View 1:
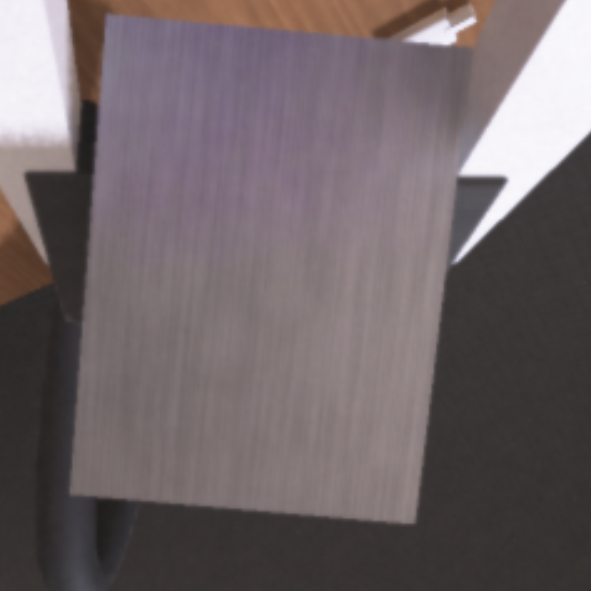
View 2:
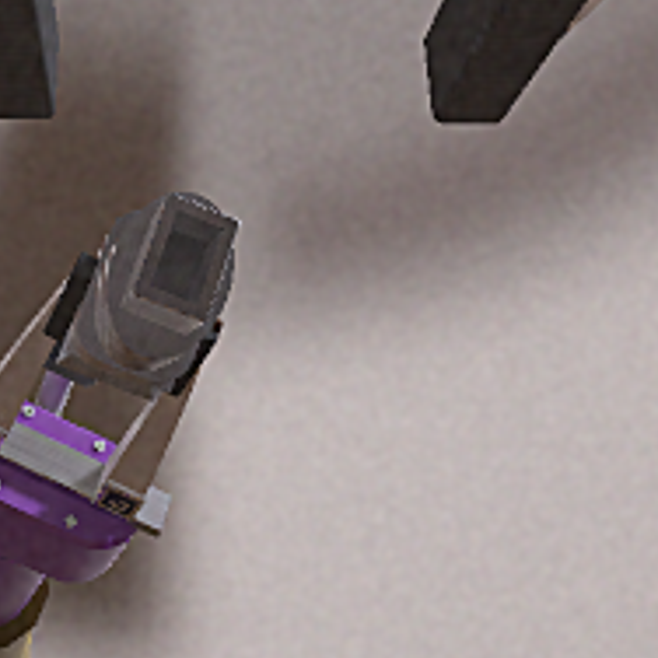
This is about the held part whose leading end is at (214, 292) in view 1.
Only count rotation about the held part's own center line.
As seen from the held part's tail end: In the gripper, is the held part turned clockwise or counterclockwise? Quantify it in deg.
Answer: 4° clockwise
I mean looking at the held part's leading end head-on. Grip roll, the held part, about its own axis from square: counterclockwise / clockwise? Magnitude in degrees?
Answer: 4° counterclockwise
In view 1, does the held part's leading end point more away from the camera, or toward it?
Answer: away
